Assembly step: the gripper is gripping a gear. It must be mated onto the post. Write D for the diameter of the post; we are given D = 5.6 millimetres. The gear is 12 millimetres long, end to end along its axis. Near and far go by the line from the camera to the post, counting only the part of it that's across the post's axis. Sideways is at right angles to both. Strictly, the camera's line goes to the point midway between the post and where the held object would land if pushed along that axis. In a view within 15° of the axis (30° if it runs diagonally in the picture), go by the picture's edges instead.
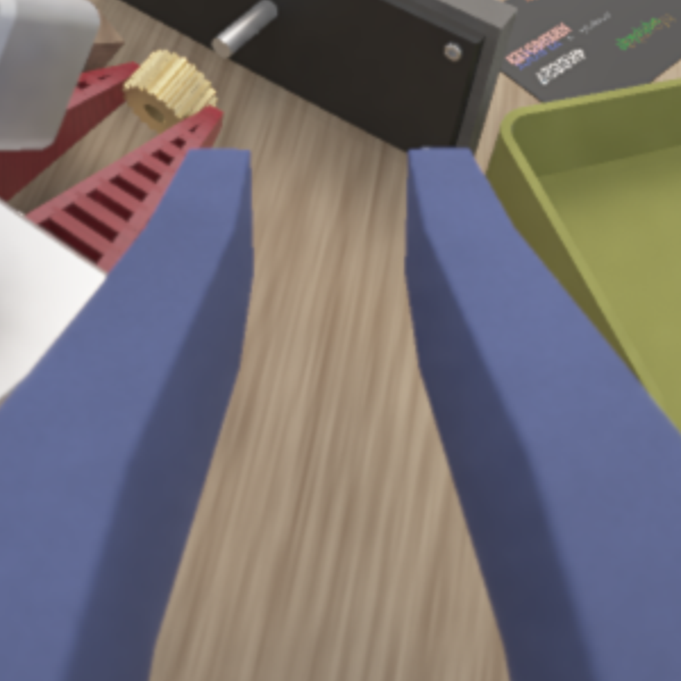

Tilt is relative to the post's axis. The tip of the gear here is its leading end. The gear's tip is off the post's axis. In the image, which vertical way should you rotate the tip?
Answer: Down
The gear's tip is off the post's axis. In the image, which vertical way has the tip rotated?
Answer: Up
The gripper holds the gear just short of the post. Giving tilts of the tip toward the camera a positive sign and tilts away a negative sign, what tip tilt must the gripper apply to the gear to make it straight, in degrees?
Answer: -10.3°
